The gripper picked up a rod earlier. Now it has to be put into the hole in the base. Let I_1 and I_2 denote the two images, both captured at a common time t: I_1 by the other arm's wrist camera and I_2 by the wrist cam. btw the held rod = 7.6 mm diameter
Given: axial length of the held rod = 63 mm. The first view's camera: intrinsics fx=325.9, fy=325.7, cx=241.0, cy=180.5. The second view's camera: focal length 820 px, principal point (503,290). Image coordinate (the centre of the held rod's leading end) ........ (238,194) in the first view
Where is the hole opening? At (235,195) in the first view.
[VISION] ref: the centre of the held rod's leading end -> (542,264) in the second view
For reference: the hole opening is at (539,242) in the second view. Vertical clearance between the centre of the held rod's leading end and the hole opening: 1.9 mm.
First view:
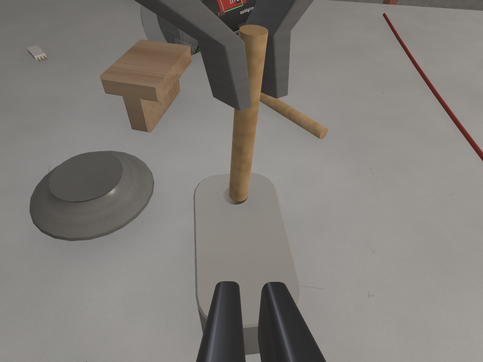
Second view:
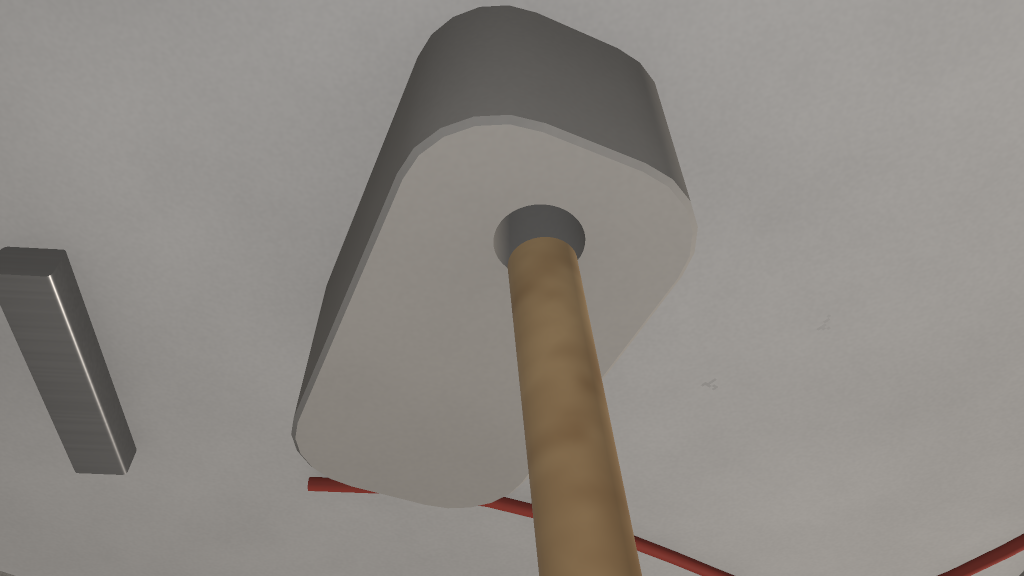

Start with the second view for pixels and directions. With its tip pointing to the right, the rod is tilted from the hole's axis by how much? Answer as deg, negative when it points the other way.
-3.4

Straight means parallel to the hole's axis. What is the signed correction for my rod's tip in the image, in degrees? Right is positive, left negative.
3.4°

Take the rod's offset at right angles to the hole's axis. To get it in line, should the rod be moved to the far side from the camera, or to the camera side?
To the camera side, 1.7 mm.

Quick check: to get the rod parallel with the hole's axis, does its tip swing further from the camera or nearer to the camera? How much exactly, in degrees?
0.5° further

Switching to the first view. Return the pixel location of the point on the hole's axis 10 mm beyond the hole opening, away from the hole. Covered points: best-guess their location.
(235,177)

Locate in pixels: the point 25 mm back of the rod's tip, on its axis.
(242,145)

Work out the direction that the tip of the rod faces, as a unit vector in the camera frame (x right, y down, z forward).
[-0.07, 0.71, 0.70]

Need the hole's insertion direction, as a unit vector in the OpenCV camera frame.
[-0.02, 0.69, 0.72]

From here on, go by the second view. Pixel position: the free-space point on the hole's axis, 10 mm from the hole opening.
(542,303)

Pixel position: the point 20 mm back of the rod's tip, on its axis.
(564,405)

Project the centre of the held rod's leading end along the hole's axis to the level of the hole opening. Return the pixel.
(541,254)

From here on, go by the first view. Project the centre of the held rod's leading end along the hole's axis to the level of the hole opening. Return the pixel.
(238,197)
